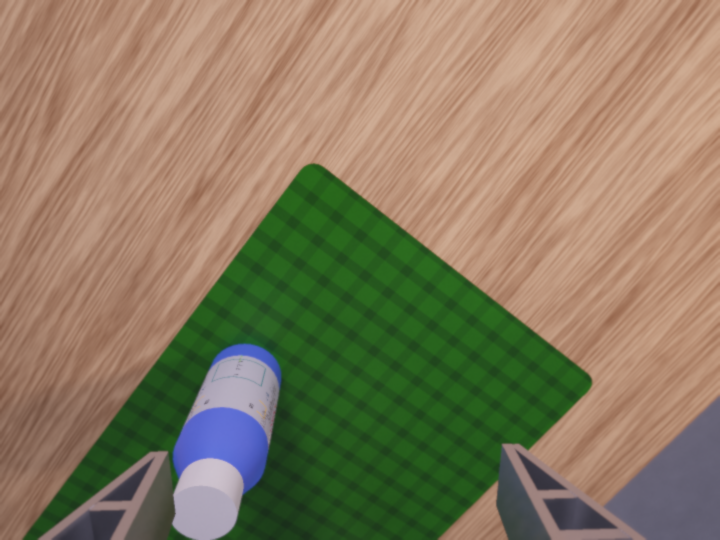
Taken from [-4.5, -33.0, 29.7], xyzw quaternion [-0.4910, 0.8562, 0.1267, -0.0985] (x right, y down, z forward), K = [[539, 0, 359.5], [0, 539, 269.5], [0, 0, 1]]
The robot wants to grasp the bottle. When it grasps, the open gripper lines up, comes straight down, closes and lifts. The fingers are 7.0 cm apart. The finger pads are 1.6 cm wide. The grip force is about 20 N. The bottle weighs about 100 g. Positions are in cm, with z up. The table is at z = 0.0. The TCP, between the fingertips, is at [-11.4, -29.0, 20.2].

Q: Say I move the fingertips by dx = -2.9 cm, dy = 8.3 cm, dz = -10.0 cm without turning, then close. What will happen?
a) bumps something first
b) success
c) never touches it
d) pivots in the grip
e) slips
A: e
